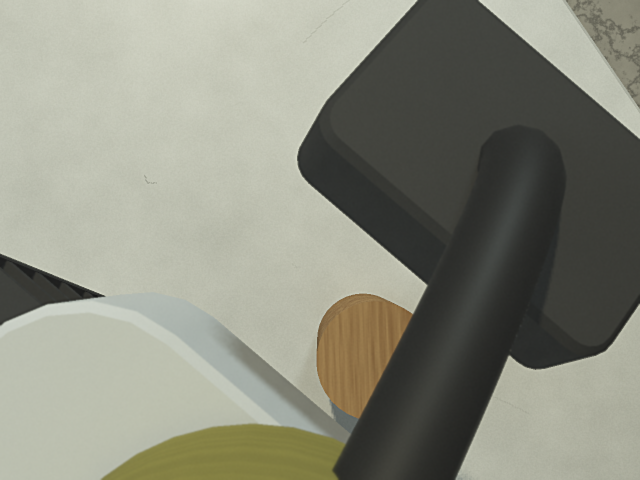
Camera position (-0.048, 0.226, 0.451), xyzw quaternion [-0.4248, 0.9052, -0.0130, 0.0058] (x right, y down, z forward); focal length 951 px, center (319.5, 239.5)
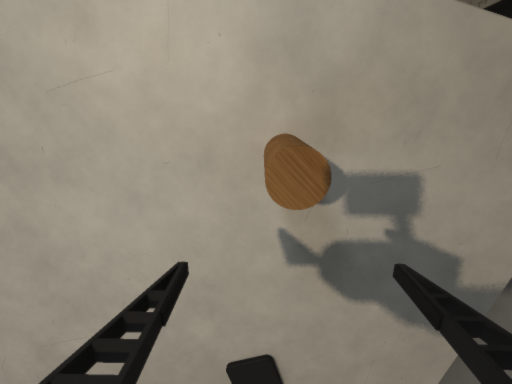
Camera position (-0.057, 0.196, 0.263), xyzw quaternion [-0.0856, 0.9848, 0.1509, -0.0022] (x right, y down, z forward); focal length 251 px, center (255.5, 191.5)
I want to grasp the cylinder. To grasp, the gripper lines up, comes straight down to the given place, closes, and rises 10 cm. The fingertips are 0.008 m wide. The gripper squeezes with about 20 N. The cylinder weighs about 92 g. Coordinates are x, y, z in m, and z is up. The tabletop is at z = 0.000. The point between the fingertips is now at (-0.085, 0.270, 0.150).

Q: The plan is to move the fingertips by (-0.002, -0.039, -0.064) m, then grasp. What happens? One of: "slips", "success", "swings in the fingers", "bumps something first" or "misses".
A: success

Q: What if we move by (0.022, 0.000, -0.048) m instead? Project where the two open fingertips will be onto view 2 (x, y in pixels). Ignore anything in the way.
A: (175, 223) and (327, 224)

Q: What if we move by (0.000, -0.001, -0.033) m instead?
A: (202, 237) and (368, 238)

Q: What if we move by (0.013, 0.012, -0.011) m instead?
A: (170, 271) and (354, 273)

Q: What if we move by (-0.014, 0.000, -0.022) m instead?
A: (221, 250) and (397, 251)
